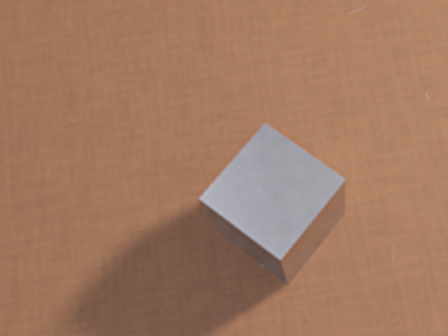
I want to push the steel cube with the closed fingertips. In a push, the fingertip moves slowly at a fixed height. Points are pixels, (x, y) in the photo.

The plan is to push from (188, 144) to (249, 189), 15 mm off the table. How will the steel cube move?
It slides along with almost no turn.
